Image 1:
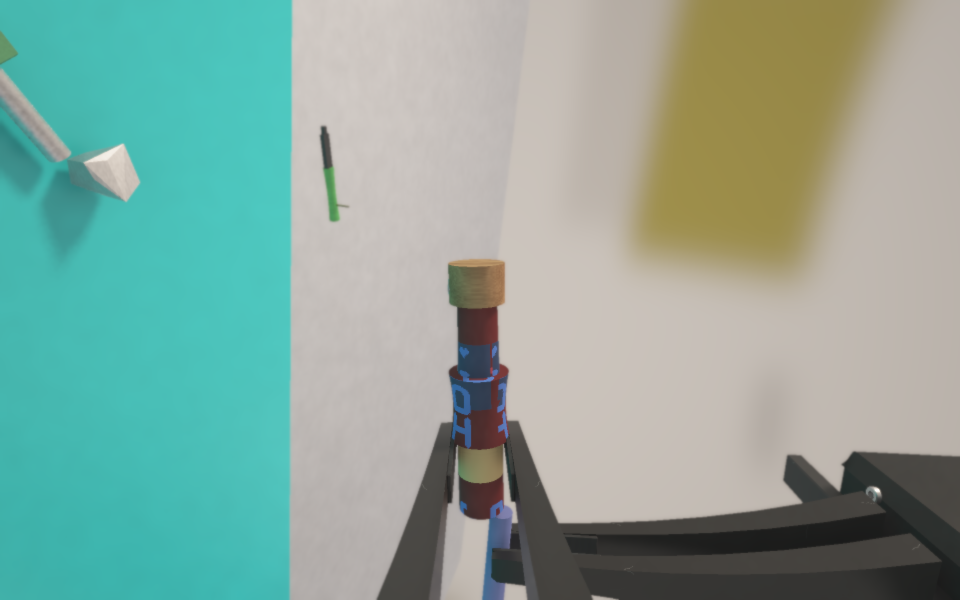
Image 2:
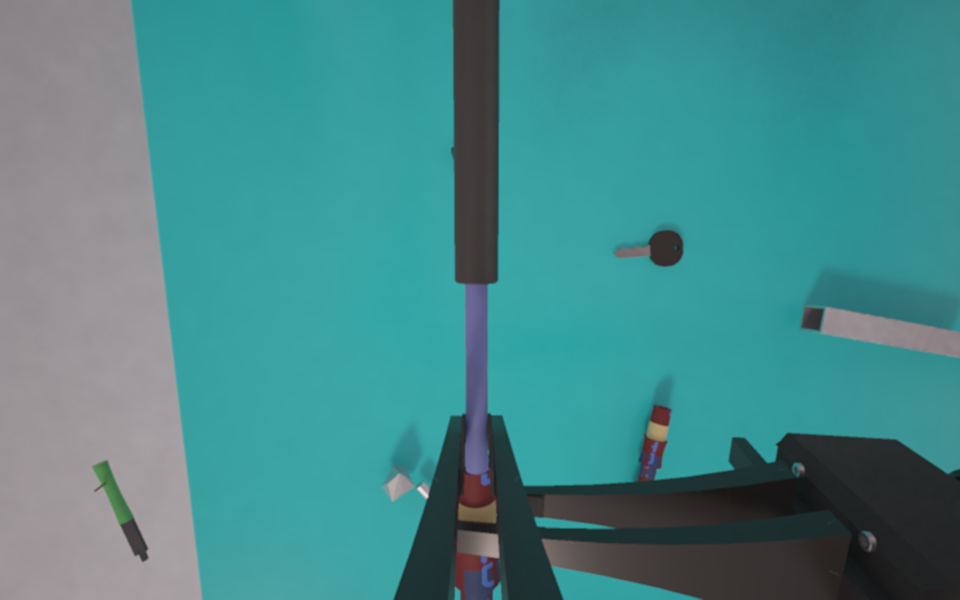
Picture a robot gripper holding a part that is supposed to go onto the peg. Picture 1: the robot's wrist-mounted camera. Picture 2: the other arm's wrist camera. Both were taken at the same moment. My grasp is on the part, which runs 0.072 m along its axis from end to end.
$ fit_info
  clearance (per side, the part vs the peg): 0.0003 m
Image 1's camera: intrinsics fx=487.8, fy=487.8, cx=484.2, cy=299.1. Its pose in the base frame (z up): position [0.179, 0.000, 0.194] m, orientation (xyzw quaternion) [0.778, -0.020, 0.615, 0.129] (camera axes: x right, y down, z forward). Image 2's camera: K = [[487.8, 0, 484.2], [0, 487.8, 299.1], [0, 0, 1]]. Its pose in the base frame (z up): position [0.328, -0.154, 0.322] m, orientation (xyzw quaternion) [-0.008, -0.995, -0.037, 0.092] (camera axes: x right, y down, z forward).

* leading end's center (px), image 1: (481, 506)
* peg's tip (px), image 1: (501, 511)
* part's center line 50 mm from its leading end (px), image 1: (478, 342)
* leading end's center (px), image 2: (475, 462)
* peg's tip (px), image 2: (476, 469)
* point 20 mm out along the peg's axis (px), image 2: (476, 530)
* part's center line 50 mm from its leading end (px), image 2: (476, 595)
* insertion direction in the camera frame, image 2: [0.00, -0.99, -0.13]
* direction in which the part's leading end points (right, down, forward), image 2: [0.00, -0.98, -0.22]
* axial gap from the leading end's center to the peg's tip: 1 mm
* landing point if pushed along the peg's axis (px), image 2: (475, 460)
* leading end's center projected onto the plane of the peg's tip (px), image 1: (481, 508)
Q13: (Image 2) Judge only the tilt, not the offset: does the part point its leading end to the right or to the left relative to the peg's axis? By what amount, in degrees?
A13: left, 0.3°
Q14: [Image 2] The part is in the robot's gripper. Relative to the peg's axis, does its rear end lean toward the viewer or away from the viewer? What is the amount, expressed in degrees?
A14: away, 5.5°
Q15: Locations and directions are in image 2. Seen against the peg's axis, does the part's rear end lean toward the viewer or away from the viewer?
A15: away
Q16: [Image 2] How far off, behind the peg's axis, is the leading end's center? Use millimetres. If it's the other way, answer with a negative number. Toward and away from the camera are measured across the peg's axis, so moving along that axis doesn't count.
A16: 6
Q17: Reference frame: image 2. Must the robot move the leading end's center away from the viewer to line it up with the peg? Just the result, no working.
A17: no
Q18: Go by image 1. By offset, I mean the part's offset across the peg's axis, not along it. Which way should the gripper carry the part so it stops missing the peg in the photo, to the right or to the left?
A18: It should carry it to the right.
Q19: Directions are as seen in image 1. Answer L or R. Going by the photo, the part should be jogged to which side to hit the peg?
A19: R
